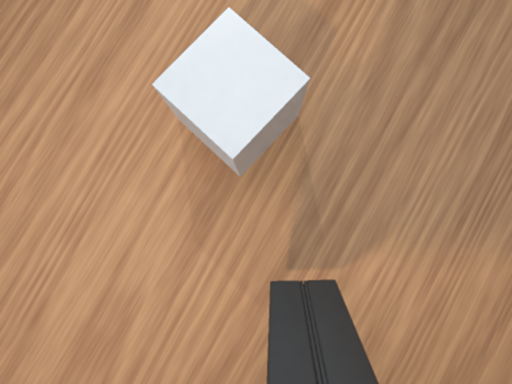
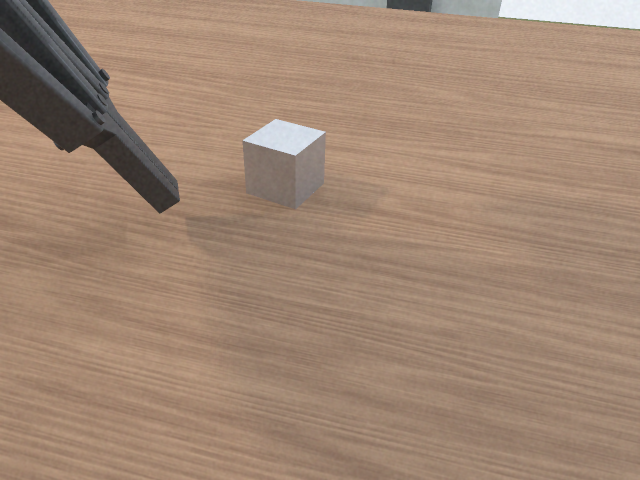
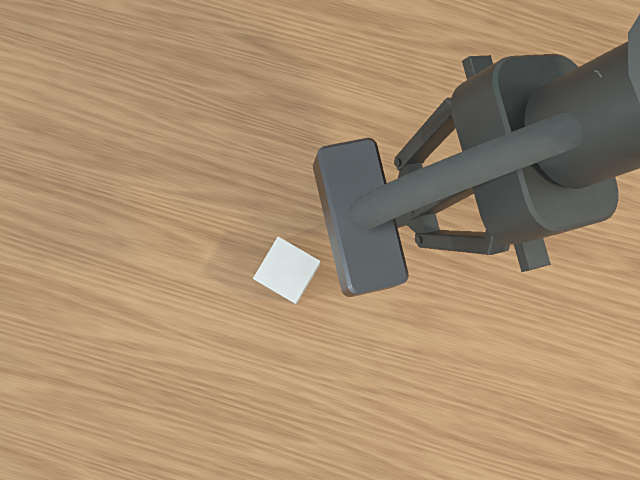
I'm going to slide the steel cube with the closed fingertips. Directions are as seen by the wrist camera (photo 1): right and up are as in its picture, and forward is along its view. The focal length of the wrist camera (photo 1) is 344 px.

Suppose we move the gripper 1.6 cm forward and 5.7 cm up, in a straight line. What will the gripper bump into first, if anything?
The steel cube

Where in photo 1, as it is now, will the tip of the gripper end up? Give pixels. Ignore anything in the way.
[294, 98]
